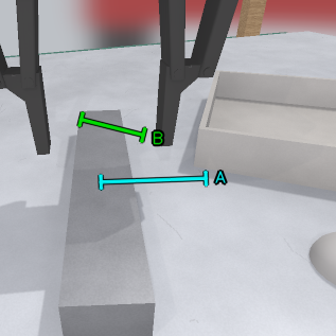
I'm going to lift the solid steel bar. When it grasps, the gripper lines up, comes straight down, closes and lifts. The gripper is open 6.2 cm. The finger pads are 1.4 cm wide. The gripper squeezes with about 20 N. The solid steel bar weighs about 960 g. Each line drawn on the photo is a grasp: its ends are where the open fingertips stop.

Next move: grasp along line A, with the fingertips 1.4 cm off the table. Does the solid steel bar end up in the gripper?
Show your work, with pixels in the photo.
Open fingertips: [101, 182] and [205, 178]
Way in: a finger hits the solid steel bar at [99, 180].
Answer: No
